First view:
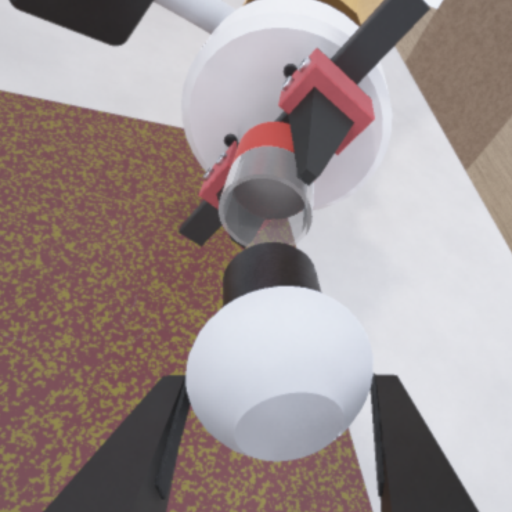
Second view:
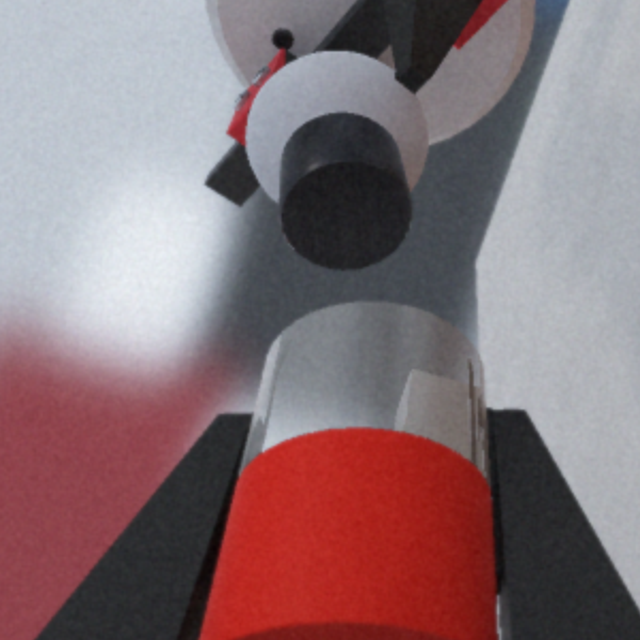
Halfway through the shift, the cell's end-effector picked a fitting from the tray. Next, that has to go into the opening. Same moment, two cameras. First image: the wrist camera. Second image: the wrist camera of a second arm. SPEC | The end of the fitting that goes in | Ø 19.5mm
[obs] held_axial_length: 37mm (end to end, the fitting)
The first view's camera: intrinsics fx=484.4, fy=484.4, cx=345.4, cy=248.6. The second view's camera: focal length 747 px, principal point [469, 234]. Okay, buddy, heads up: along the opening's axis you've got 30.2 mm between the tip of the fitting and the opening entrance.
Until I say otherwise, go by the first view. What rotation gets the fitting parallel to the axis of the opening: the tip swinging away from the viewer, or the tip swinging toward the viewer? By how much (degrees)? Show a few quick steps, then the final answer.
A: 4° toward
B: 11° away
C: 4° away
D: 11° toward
If it were straight, the fitting would be seen about 42° from end-on
It's seen about 38° from end-on
Its back end leans 42 - 38 = 4° toward the viewer, so its tip points away from the viewer
Answer: A
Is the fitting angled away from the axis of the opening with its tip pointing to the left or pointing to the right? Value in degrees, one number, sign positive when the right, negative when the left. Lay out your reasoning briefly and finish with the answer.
Tip at [270, 278]
30 mm back along its center line: [285, 392]
If it were straight, that would be at [251, 400]
The difference has a component of 31.7 px to the right
At about 6.18 px/mm, that's 31.7 / 6.18 = 5.1 mm
Its back end leans asin(5.1 / 30) = 10° that way, so its tip points to the left
Answer: -10
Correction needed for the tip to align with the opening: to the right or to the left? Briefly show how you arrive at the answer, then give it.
Tip at [270, 278], opening at [265, 215]
Gap along the axis ≈ 30.2 mm
Pushed straight in, it lands at [281, 201]
Its miss has a component of 13.5 px to the right
Scale that way ≈ 3.85 px/mm
Offset = 13.5 / 3.85 = 3.5 mm
Answer: left
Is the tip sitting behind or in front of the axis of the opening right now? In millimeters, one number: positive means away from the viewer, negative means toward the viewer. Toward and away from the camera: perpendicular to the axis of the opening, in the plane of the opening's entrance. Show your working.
The first view: tip at [270, 278], opening at [265, 215]
The second view: tip at [347, 218], opening at [376, 379]
Let g be the gap along the axis, d the offset away from the first view's camera, and s the offset to the right in the first view
s ≈ 3.5 mm
In the first view it looks 12.9 mm out along the axis: 0.57 g + 0.82 d - 0.02 s = 12.9
In the second view it looks 22.6 mm out along the axis: 0.77 g - 0.25 d - 0.58 s = 22.6
Solving: g = 30.3 mm, d = -5.2 mm
Answer: -5.2
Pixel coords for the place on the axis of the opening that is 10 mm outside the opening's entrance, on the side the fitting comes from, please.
[261, 237]
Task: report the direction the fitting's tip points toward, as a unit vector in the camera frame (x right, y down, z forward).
[-0.21, -0.57, 0.80]
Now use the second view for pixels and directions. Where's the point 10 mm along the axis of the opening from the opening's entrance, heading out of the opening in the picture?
[381, 316]
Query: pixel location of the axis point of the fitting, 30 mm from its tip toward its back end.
[338, 130]
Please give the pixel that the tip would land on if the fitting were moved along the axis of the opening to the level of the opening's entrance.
[321, 382]
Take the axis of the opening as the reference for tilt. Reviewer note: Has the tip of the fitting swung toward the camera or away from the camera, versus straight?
The tip has swung 8° toward the camera.
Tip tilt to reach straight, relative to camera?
8° away from the camera.
